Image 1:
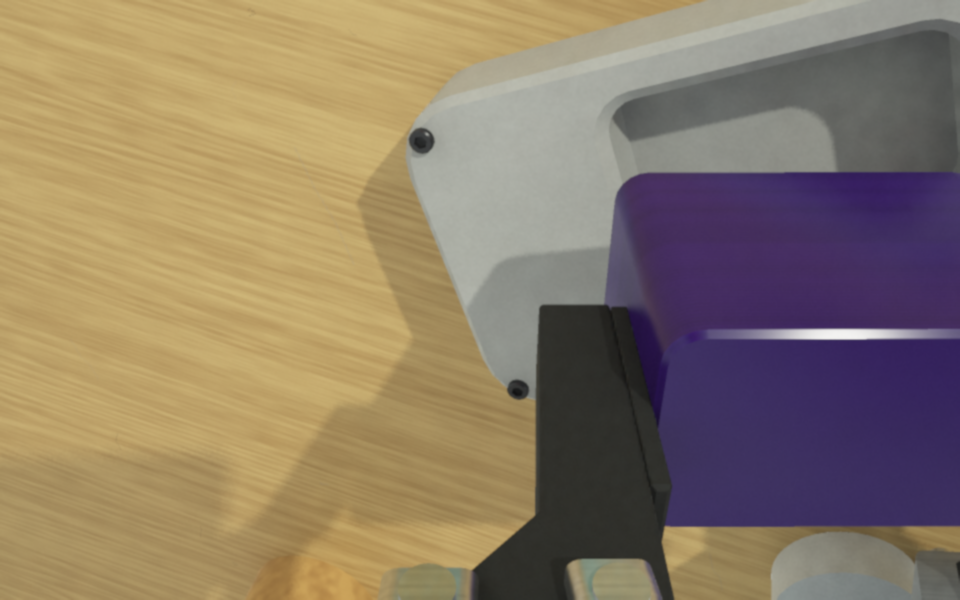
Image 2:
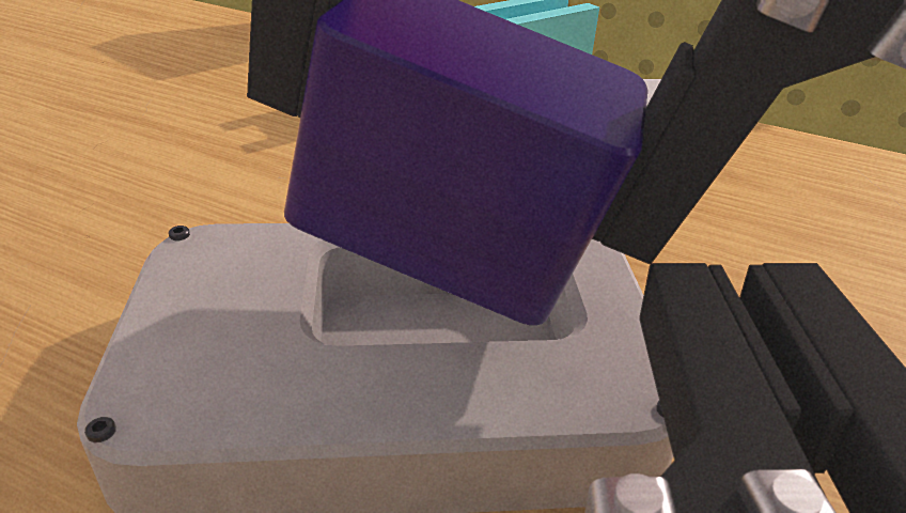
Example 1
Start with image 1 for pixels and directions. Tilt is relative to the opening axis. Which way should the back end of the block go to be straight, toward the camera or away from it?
Toward the camera, by 4°.
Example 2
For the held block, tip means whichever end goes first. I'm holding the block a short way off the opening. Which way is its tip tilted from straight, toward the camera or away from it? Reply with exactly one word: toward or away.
toward
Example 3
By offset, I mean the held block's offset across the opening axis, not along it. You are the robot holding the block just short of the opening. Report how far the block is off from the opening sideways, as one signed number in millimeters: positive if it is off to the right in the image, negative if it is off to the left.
-2.0 mm
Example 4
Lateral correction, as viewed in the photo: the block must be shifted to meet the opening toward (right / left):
Right
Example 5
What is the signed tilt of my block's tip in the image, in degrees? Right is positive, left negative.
-14°
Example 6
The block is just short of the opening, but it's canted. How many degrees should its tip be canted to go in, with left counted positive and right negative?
-14°
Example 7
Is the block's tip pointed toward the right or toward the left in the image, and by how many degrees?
Toward the left, 14°
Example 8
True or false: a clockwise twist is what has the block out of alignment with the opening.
True
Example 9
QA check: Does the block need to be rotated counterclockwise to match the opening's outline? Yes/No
Yes
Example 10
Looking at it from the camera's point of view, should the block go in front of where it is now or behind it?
front
